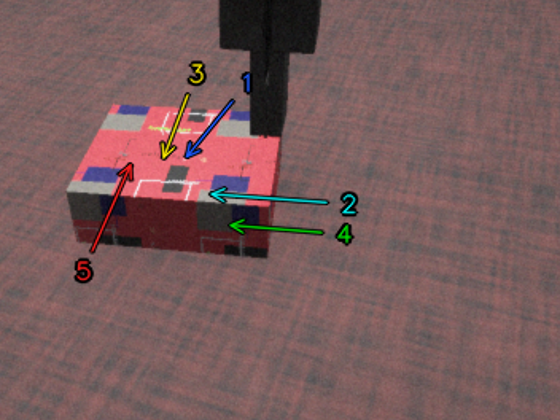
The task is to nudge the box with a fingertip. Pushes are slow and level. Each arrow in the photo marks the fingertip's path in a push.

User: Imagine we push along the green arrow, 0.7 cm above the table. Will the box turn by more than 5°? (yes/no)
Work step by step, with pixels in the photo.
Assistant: The push goes from [322, 232] to [230, 225].
In the photo, it goes mostly left.
The center of mass is at [184, 175]. Projected to the push's height, it's at [184, 188].
The push's line passes below the center of mass.
Pushing left, below the center of mass, turns it clockwise.
Answer: yes
